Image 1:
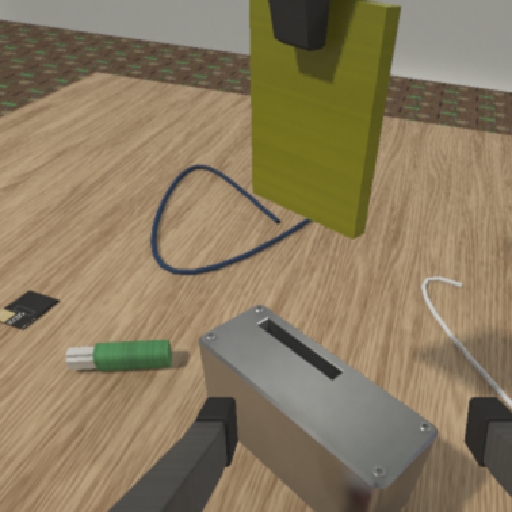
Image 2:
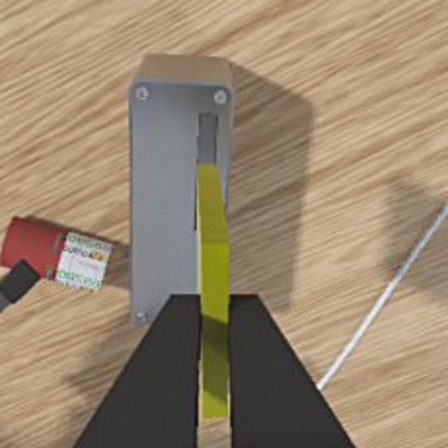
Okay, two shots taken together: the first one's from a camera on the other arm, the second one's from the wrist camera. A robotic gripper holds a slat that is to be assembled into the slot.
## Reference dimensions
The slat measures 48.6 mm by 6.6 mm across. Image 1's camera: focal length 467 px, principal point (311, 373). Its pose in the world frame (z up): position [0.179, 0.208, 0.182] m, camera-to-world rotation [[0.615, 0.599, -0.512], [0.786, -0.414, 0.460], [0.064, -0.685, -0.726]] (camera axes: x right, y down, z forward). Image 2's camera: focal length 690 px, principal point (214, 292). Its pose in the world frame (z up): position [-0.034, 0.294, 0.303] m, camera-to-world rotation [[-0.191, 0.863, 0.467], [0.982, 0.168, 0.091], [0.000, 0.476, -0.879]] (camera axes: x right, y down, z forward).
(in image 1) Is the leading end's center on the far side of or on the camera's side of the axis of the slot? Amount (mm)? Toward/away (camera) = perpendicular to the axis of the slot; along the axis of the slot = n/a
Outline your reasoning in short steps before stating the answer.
Image 1: leading end at (305, 212), slot at (298, 346)
Image 2: leading end at (207, 238), slot at (205, 175)
Let g be the gap along the axis, d the offset away from image 1's camera, and s the offset to the right in image 1
s ≈ -0.3 mm
In image 1 it looks 49.0 mm out along the axis: 0.73 g + 0.69 d = 49.0
In image 2 it looks 19.8 mm out along the axis: 0.32 g - 0.63 d + 0.7 s = 19.8
Solving: g = 65.6 mm, d = 1.6 mm
So: 1.6 mm to the far side
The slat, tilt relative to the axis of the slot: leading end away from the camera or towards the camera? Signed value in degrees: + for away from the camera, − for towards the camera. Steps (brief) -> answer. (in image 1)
If it were straight, the slat would be seen about 62° from end-on
It's seen about 65° from end-on
Its back end leans 65 - 62 = 3° away from the camera, so its leading end points towards the camera
So: -3
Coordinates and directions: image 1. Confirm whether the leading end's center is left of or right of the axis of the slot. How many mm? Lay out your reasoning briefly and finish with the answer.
Leading end at (305, 212), slot at (298, 346)
Gap along the axis ≈ 65.6 mm
Pushed straight in, it lands at (298, 344)
Its miss has a component of 0.5 px left
Scale that way ≈ 2.15 px/mm
Offset = 0.5 / 2.15 = 0.2 mm
So: 0.2 mm left
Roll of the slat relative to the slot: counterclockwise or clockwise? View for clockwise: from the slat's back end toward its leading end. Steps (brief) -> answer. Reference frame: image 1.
Across its leading end, its midline runs from (258, 191) to (358, 237)
Matched to the slot, that would run from (260, 190) to (356, 238)
So it's rolled about 3° counterclockwise
So: counterclockwise
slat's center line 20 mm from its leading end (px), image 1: (309, 155)
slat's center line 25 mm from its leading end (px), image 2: (210, 271)
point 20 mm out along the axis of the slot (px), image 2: (204, 192)
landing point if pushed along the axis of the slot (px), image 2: (208, 172)
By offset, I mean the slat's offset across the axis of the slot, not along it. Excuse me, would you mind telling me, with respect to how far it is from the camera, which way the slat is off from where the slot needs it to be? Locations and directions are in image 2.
Too near the camera
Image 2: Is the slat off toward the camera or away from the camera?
toward the camera
